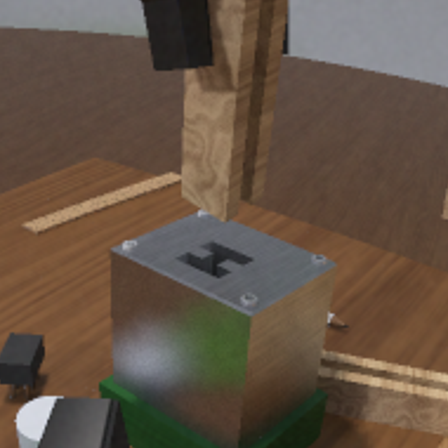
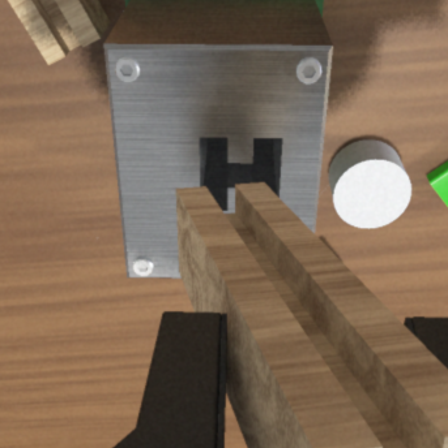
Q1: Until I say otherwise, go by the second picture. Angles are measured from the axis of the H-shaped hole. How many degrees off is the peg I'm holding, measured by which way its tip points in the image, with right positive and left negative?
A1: -13°
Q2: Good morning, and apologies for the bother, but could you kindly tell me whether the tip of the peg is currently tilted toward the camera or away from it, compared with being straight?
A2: Away
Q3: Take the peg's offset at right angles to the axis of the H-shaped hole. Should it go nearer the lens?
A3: Yes
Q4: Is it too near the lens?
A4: No
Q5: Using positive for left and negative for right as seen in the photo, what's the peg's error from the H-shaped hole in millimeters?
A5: +5 mm
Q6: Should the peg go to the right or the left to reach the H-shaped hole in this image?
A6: The right
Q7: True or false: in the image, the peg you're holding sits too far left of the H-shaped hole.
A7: True
